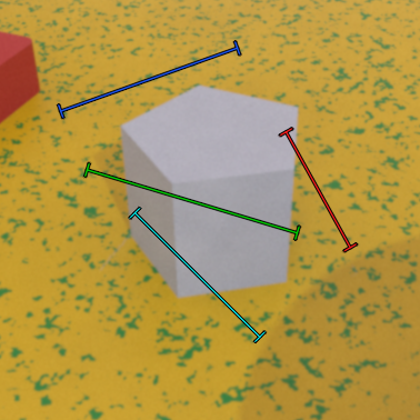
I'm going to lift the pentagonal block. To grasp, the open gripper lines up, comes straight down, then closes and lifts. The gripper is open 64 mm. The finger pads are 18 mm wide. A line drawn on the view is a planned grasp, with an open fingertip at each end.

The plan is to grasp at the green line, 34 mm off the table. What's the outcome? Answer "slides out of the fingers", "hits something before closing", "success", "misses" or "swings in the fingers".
slides out of the fingers
